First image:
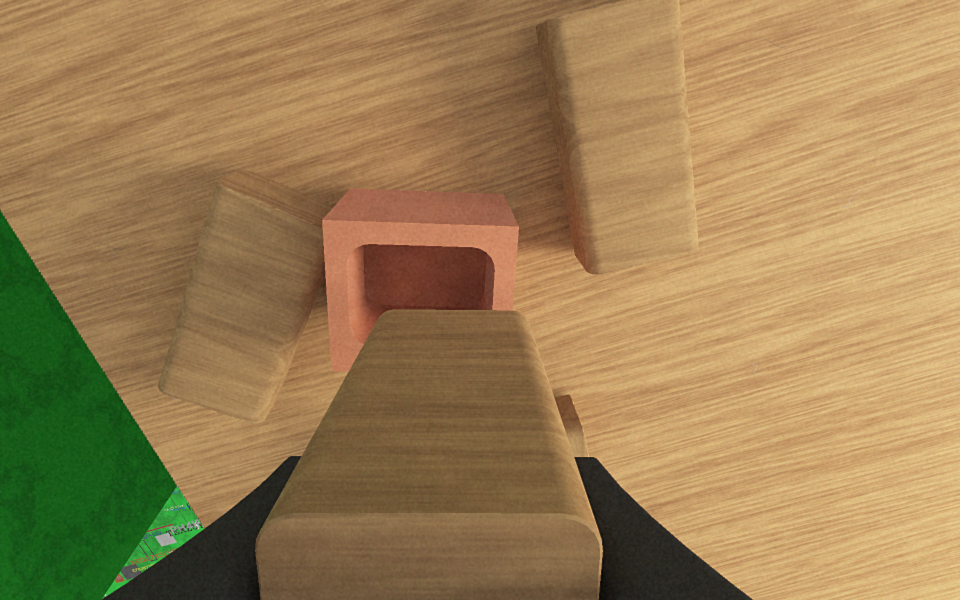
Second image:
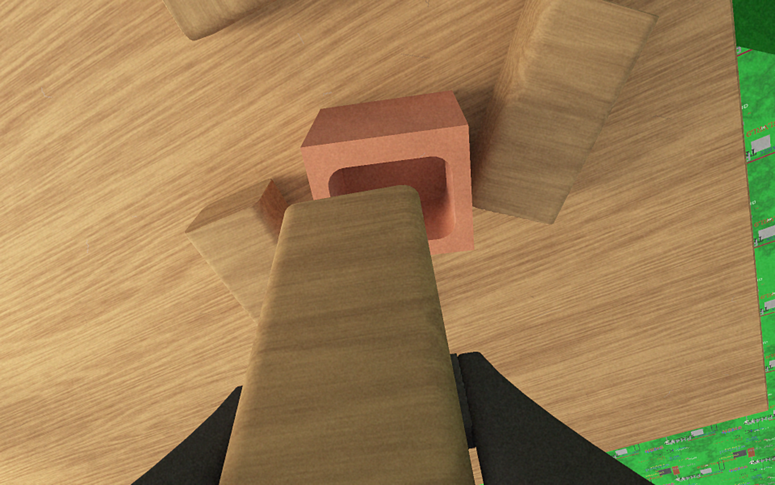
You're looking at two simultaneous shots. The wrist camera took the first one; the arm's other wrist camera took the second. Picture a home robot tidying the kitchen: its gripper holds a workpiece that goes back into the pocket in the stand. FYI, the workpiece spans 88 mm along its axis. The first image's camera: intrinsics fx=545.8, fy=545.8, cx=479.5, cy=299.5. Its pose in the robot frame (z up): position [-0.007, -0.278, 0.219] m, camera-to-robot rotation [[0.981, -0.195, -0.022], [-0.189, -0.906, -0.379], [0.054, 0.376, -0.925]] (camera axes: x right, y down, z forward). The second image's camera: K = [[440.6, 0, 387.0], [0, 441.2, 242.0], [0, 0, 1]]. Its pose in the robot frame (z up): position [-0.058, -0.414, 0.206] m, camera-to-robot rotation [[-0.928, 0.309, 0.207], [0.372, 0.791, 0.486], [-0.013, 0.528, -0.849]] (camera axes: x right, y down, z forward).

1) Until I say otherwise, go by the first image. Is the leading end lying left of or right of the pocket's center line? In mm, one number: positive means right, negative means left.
11

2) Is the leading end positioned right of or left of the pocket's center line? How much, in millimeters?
right, 11 mm

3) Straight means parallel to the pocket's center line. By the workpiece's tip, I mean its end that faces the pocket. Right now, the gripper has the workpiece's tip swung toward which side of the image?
Right

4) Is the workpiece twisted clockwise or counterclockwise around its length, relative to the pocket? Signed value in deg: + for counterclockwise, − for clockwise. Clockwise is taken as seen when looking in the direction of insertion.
2

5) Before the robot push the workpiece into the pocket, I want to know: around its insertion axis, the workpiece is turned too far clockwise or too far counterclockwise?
Too far counterclockwise

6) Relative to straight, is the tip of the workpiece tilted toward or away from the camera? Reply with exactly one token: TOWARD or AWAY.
AWAY

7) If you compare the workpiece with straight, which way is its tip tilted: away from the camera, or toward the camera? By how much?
Away from the camera, 7 degrees

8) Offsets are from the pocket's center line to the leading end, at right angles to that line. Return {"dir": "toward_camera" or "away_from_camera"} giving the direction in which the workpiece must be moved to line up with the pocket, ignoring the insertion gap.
{"dir": "toward_camera"}
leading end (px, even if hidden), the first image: (453, 362)
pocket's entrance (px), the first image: (421, 298)
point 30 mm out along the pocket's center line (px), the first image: (416, 338)
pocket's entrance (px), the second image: (393, 205)
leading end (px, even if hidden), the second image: (358, 233)
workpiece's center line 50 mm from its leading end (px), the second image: (357, 360)
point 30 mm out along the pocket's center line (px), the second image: (393, 246)
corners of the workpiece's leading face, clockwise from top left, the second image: (281, 206), (415, 182), (427, 258), (309, 277)
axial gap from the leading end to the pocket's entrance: 31 mm
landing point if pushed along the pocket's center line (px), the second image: (364, 192)
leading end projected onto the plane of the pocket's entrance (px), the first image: (452, 318)
